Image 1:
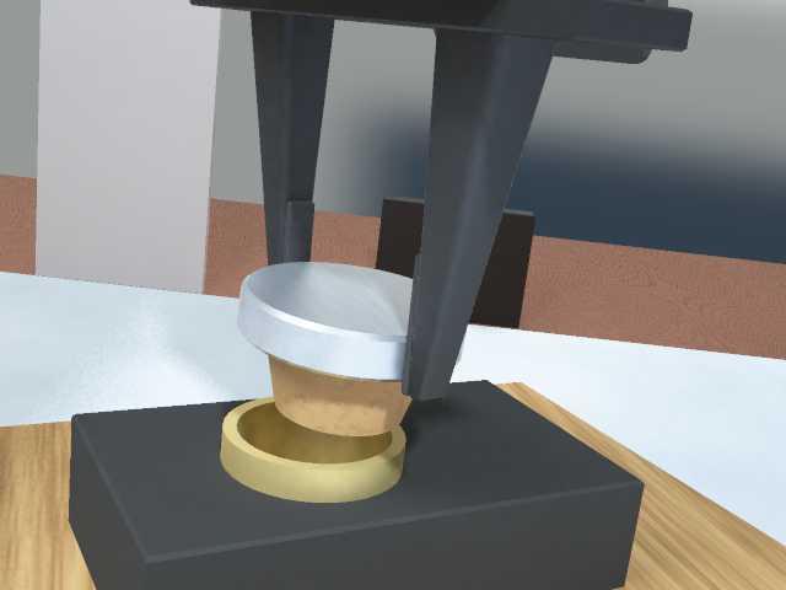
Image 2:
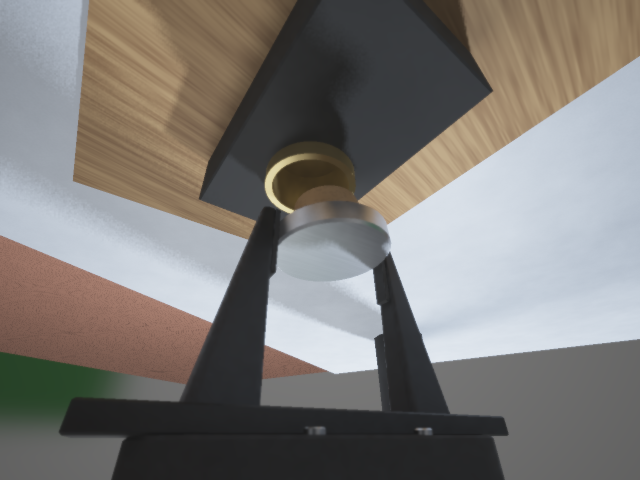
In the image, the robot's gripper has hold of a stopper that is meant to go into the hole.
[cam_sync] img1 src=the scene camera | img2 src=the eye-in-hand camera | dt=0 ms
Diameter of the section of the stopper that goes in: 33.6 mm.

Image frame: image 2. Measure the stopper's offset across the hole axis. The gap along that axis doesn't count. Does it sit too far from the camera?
Yes.

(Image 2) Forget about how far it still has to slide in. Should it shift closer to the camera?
Yes

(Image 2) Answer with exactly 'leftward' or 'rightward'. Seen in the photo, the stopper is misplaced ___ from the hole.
rightward

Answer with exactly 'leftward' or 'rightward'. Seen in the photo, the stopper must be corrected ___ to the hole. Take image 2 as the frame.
leftward

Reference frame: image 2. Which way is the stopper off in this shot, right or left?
It's off to the right.

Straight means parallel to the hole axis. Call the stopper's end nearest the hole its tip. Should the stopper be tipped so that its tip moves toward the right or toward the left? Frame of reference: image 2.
Its tip should move toward the right.

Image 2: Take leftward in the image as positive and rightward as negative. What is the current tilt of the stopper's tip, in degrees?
3.4°
